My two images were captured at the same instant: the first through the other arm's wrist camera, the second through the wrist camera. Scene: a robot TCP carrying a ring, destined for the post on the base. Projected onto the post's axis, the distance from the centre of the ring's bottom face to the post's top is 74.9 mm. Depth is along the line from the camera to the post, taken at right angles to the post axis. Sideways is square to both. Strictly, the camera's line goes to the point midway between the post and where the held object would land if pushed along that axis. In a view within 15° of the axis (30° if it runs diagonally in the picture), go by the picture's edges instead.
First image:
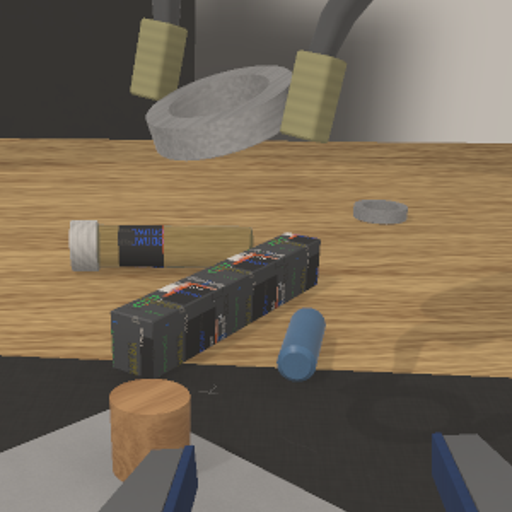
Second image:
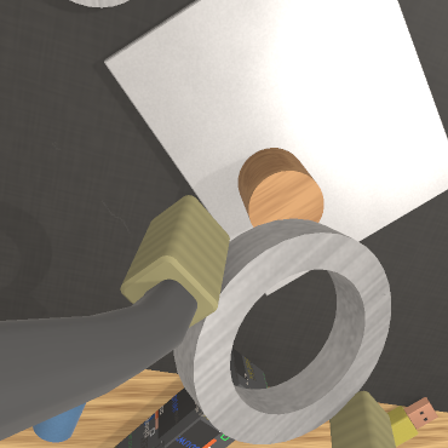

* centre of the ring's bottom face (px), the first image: (227, 127)
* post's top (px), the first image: (149, 395)
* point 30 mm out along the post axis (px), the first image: (147, 296)
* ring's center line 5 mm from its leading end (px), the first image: (221, 107)
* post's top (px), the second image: (286, 208)
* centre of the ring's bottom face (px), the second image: (276, 323)
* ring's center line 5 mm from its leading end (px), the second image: (292, 336)
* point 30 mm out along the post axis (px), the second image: (312, 252)
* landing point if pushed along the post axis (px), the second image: (224, 176)
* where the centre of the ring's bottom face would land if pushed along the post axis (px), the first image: (221, 405)
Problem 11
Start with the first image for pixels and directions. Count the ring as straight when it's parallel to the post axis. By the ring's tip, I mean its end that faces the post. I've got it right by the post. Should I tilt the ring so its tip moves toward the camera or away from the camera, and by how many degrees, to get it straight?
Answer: Tip toward the camera, 9.6°
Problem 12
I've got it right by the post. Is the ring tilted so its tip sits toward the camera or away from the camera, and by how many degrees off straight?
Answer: Tip away from the camera, 9.6°
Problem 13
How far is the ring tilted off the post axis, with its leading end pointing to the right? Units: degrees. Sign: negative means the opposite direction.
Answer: +17.8
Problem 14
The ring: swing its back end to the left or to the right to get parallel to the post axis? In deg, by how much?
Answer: right, 17.8°
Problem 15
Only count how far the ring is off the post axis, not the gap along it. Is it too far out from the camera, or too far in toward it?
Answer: Too far in toward the camera, 6.2 mm.
